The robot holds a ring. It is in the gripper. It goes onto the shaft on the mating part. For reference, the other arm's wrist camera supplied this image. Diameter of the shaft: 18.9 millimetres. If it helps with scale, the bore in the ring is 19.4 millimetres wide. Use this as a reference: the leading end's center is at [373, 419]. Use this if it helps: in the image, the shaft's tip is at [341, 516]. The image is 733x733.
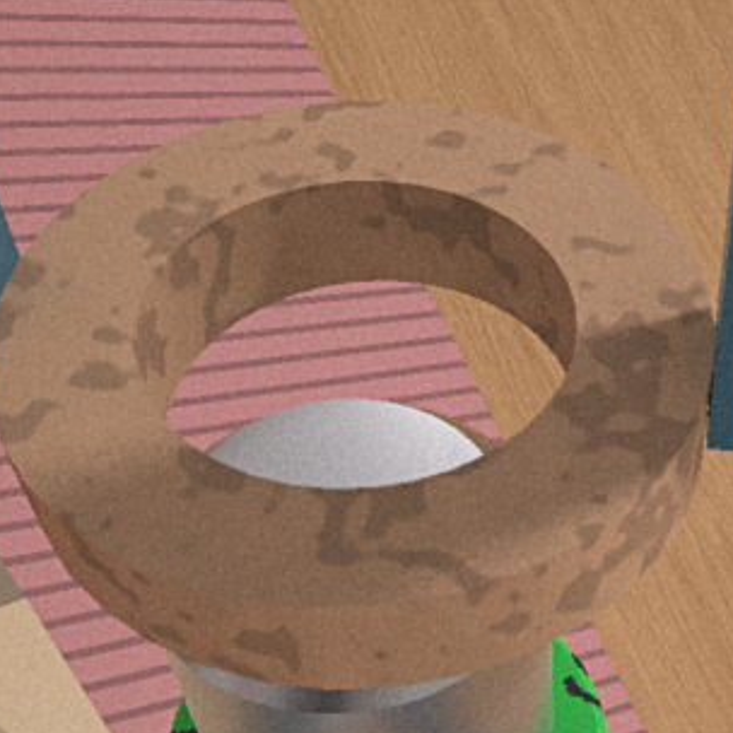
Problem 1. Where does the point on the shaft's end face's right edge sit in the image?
[502, 492]

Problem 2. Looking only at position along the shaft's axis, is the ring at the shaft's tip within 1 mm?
Yes

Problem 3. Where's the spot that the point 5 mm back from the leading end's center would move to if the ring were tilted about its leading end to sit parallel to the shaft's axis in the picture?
[359, 336]

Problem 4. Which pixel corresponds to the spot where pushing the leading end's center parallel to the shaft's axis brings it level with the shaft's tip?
[373, 422]

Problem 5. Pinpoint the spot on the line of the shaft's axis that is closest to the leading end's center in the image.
[340, 514]

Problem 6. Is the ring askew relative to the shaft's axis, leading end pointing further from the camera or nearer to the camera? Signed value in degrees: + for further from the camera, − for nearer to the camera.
0

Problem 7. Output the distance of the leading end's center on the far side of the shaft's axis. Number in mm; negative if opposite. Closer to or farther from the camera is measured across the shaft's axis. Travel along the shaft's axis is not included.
5.6

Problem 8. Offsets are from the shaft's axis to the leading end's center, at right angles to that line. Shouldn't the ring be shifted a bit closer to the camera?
Yes

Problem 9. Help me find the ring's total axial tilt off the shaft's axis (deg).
0 degrees
